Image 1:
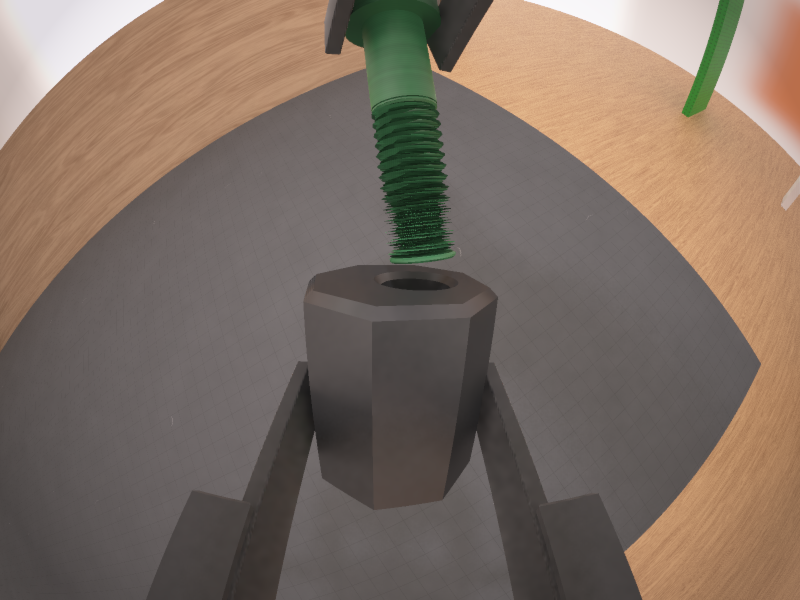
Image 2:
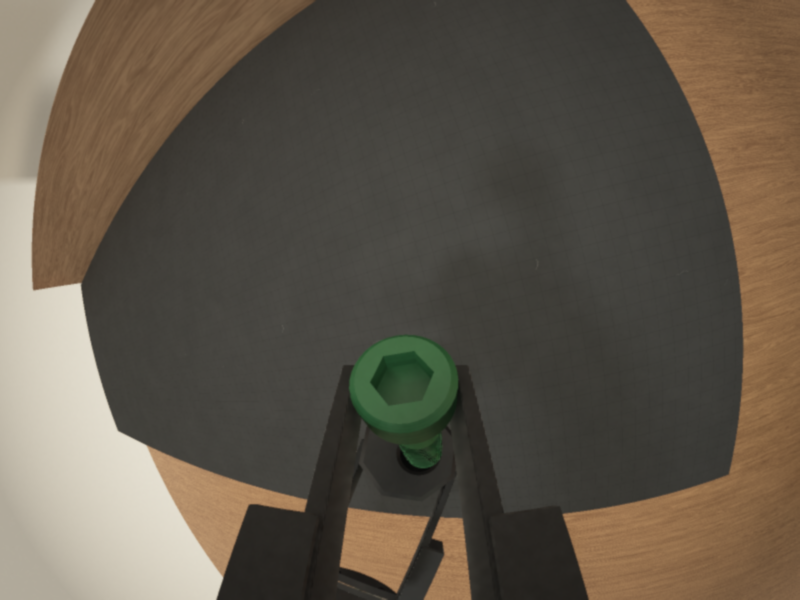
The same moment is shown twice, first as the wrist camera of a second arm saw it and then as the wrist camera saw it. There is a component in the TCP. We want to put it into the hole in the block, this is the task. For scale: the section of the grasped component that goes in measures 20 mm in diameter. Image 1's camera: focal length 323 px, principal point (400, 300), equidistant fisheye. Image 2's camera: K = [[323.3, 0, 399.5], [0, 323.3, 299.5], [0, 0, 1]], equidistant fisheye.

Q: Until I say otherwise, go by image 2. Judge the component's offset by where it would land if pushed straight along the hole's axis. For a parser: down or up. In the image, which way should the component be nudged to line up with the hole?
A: down
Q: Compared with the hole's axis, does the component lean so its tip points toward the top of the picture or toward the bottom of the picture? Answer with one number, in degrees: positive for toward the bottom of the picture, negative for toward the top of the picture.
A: 6
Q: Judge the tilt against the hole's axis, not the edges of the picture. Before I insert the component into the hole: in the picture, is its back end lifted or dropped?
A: Lifted
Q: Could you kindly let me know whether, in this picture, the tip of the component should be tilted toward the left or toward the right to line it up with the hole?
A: The tip should be tilted toward the left.
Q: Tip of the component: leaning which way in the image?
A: Right
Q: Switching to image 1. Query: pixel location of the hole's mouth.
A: (416, 279)
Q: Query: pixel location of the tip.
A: (422, 259)
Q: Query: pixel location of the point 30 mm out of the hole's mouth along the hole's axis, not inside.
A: (420, 174)
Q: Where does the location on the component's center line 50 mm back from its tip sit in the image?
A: (402, 95)
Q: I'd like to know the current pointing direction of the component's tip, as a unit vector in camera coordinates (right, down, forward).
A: [0.12, 0.97, 0.22]
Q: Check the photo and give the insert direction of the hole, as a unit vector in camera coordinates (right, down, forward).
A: [-0.04, 0.96, 0.28]
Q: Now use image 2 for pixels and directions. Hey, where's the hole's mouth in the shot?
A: (418, 453)
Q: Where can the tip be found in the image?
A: (423, 450)
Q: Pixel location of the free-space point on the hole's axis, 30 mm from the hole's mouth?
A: (421, 446)
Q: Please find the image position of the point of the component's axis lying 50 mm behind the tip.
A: (415, 422)
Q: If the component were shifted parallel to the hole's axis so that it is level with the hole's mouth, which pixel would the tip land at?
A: (422, 452)
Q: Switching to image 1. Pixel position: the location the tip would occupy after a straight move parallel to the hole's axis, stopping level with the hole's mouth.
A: (421, 278)
